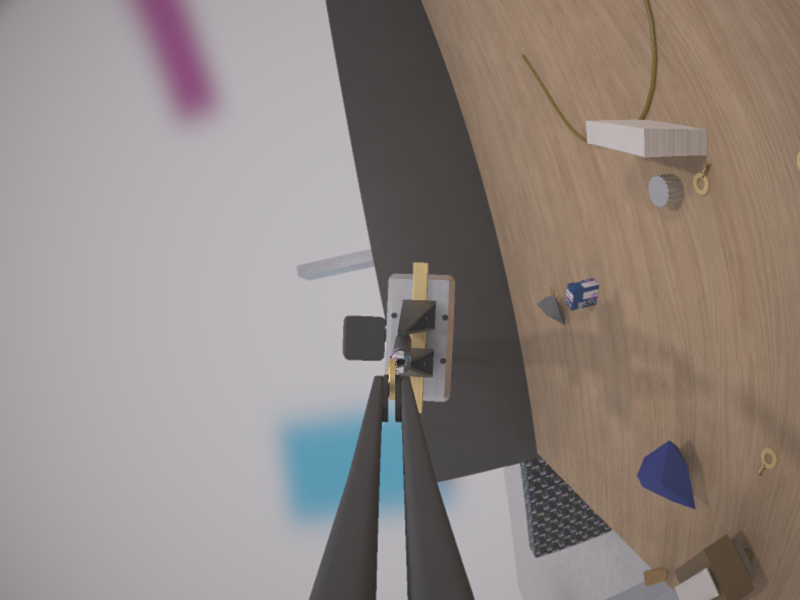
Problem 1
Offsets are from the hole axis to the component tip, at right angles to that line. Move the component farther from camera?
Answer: Yes
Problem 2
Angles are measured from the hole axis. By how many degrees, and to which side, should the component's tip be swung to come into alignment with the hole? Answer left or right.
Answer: 3 degrees, right
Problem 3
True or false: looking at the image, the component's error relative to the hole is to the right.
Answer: False
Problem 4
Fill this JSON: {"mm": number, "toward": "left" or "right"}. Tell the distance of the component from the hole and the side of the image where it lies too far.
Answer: {"mm": 4, "toward": "left"}
